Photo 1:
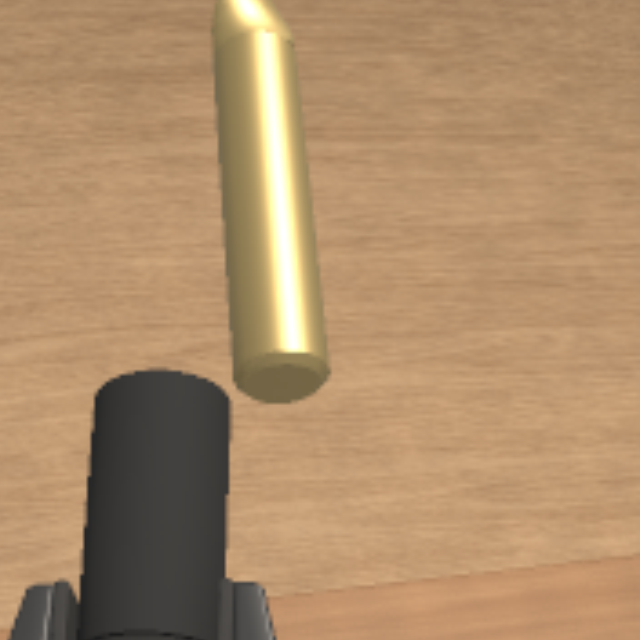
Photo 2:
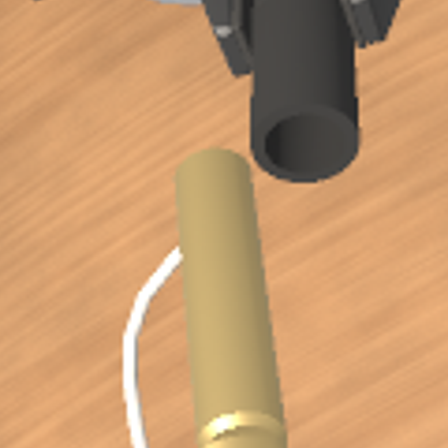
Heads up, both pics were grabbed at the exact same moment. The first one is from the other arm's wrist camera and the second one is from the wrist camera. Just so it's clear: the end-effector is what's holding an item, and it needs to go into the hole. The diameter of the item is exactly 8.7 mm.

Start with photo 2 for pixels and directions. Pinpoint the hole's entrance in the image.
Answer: [305, 144]
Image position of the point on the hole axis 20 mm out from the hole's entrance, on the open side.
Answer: [308, 268]
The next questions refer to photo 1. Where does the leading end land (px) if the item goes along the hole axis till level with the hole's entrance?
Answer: [282, 399]
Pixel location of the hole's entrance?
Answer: [162, 404]
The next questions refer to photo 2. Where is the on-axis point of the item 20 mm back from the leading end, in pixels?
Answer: [225, 294]
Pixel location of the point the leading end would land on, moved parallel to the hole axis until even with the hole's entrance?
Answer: [212, 163]
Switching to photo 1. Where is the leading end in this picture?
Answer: [282, 384]
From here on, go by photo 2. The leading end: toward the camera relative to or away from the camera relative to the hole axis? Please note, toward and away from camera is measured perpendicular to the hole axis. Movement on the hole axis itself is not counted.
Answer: Away
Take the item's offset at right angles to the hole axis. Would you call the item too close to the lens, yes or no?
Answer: No
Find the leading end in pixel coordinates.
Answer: [212, 172]
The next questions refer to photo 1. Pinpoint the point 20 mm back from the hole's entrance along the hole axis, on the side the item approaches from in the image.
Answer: [174, 224]
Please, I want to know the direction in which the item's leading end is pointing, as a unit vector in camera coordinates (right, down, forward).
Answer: [0.09, 0.94, -0.31]
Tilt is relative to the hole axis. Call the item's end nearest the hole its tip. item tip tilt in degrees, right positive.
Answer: 5
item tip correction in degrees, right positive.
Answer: -5
